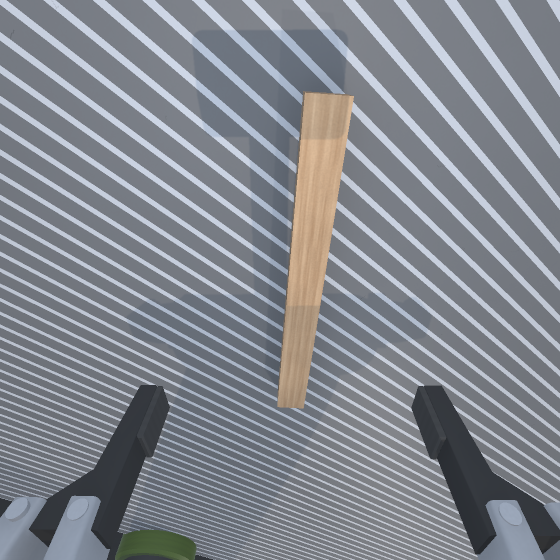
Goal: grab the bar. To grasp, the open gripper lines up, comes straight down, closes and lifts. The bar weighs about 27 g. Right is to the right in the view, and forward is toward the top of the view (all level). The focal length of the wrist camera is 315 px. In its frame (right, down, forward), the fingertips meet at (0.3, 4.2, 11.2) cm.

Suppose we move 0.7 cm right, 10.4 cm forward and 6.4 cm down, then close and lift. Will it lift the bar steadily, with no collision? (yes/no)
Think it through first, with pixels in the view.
Open fingertips: (187, 51) and (440, 44)
Their height above the table: 0.8 cm
Way in: clear.
Between the pads: nothing. They close 0.7 cm to the side of it.
Answer: no
